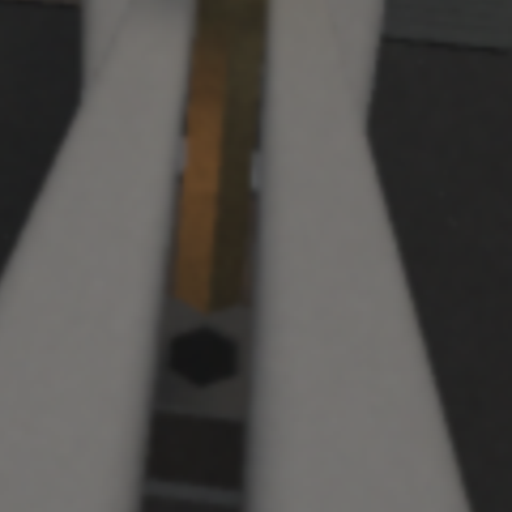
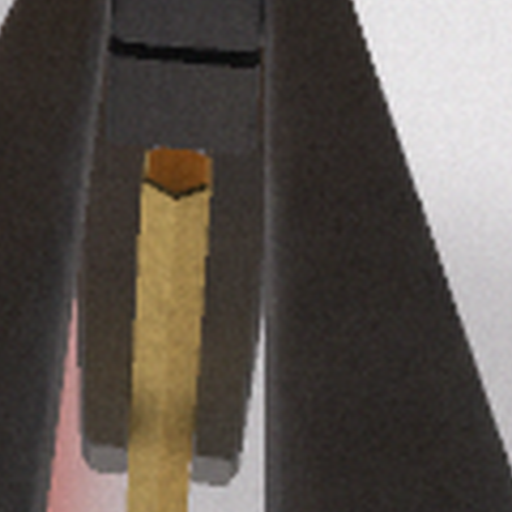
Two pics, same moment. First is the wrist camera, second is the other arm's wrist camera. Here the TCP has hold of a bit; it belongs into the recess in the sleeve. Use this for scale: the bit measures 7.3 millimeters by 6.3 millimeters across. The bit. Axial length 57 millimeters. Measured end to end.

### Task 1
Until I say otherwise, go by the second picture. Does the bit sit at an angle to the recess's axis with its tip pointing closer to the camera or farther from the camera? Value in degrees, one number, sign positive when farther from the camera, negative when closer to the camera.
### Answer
0
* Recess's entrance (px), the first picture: (203, 353)
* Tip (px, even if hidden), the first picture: (208, 289)
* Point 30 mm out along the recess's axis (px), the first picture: (223, 109)
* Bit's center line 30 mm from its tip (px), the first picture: (229, 35)
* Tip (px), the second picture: (177, 166)
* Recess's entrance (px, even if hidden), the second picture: (181, 96)
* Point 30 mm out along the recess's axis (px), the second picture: (167, 338)
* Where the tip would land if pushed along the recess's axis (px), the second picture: (181, 96)
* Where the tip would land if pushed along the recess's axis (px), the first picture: (203, 353)

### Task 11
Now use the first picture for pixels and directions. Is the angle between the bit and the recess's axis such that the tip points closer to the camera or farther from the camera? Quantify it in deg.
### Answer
0°
